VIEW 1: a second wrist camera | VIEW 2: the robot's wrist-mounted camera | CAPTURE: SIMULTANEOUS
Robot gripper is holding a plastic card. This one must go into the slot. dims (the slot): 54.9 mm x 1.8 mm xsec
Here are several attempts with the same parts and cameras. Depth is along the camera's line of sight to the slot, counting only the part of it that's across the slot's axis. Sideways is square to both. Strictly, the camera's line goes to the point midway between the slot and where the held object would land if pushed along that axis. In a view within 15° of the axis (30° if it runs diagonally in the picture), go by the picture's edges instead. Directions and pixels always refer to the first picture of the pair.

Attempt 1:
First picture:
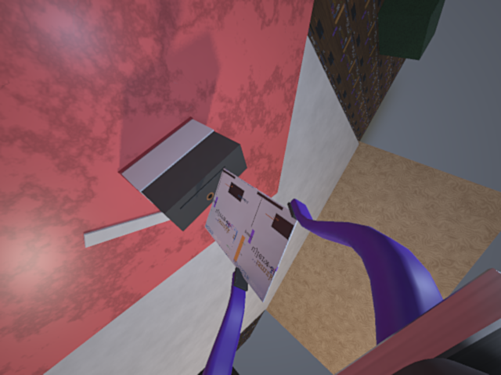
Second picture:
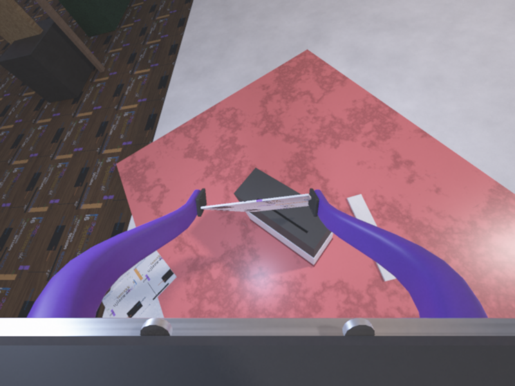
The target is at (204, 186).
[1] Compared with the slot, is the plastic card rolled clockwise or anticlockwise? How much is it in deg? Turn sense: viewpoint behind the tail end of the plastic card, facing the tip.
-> 40 degrees anticlockwise

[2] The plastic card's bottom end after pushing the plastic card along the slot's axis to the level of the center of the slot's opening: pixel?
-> (202, 189)

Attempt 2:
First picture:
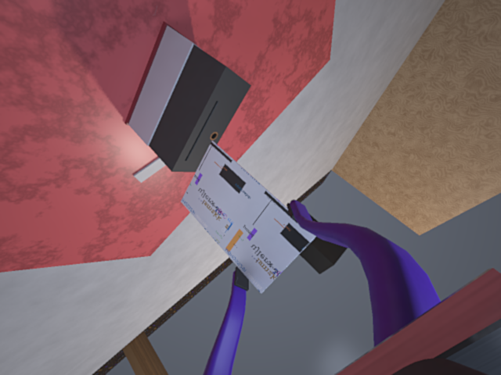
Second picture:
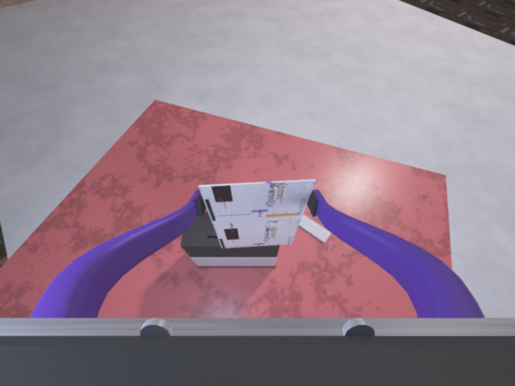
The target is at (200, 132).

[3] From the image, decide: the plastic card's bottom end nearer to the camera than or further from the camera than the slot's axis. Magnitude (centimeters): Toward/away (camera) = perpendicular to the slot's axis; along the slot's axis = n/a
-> 0.83 cm nearer

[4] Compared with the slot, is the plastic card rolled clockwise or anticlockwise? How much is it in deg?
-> 4 degrees anticlockwise

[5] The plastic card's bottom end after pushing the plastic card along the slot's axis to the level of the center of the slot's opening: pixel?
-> (172, 149)
